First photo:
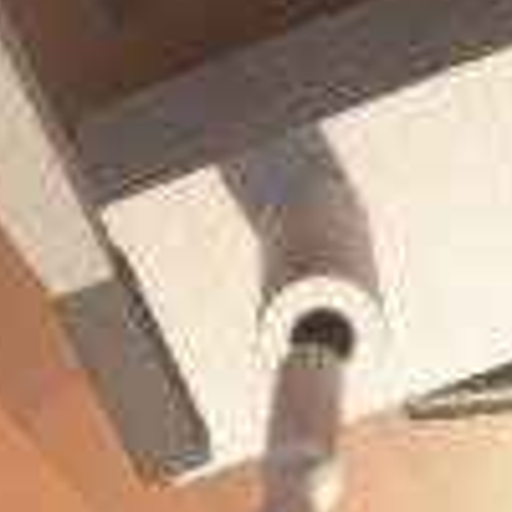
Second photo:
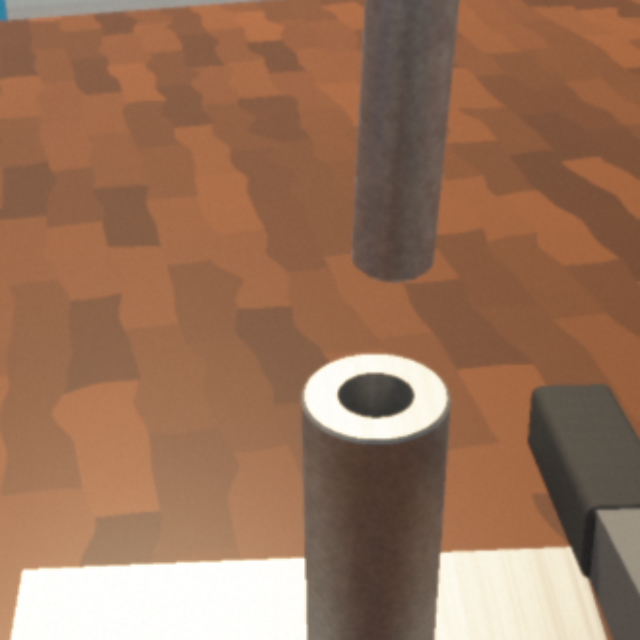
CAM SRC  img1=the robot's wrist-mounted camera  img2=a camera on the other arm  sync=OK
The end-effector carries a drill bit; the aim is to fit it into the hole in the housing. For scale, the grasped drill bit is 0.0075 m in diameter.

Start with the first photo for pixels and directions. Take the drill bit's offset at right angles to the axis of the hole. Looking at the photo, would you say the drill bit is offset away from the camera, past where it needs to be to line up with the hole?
No

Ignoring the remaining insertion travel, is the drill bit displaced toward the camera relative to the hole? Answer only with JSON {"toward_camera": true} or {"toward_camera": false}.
{"toward_camera": true}

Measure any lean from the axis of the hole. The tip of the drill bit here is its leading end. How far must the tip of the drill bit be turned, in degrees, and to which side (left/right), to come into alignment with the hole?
2 degrees, left

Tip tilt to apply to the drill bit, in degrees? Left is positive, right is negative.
+2°

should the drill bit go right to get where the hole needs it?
yes

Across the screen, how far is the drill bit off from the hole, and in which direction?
1.5 mm to the left

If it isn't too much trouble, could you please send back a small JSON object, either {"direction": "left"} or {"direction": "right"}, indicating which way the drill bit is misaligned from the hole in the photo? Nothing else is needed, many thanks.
{"direction": "left"}
